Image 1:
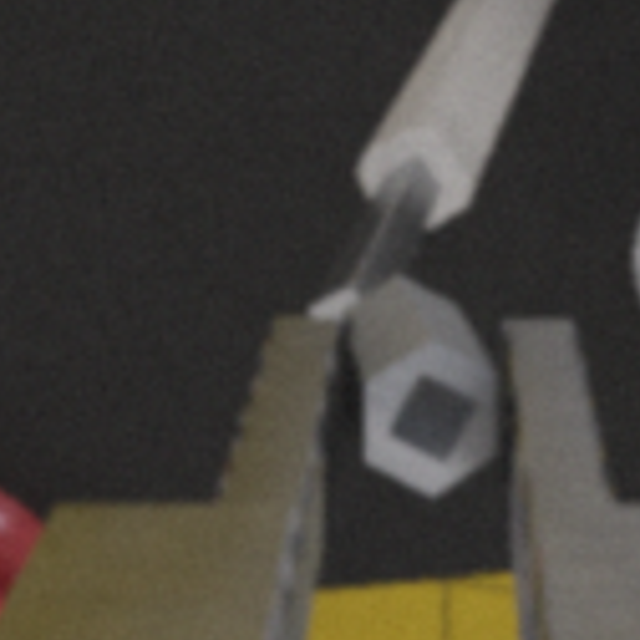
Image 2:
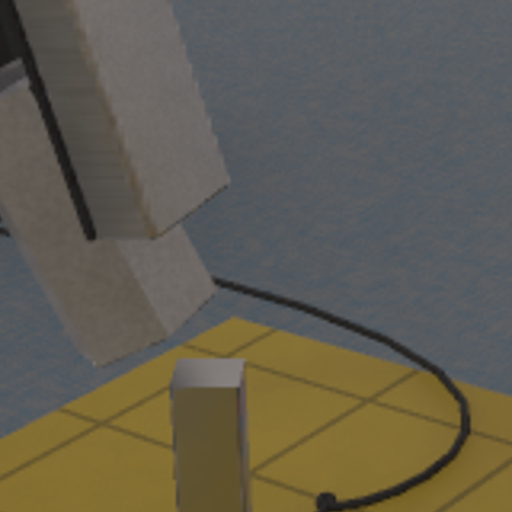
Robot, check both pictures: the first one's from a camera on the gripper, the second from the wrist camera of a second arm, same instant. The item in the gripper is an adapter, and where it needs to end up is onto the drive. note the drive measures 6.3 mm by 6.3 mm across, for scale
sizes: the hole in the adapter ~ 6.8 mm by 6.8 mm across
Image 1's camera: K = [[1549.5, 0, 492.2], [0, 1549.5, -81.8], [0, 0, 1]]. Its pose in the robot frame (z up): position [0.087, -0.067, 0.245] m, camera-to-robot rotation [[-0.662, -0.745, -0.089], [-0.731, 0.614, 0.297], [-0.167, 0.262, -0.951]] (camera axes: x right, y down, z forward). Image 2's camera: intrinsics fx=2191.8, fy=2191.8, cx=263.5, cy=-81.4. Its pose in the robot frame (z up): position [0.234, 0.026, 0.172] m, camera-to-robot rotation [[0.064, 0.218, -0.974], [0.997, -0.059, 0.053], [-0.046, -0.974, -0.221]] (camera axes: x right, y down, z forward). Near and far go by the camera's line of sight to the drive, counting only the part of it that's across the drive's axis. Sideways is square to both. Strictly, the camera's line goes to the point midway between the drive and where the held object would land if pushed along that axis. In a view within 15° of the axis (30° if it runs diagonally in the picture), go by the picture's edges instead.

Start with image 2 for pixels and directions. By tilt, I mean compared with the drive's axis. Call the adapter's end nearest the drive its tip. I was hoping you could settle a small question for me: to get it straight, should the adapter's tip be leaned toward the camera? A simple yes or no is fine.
No
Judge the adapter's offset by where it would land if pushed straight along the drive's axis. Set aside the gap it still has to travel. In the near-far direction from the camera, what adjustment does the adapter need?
Move it nearer the camera.
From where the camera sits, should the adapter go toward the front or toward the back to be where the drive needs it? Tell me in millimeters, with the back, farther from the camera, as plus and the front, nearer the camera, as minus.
-4.9 mm
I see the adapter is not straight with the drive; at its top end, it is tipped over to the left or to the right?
It is tipped to the left.
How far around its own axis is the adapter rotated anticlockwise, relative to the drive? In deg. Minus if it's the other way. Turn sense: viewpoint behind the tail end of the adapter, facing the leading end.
26
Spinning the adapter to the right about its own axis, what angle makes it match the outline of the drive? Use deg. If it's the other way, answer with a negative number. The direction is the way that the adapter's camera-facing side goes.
-26
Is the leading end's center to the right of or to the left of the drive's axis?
left
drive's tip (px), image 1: (343, 319)
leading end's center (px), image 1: (397, 340)
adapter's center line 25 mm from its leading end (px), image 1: (430, 412)
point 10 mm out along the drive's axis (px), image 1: (320, 365)
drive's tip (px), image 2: (207, 372)
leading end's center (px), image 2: (148, 323)
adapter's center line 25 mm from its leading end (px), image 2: (18, 94)
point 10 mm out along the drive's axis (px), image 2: (201, 270)
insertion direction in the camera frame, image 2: [0.05, 0.97, 0.22]
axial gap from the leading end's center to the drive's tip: 3.2 mm
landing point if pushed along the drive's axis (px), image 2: (150, 354)
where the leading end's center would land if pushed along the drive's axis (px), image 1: (403, 326)
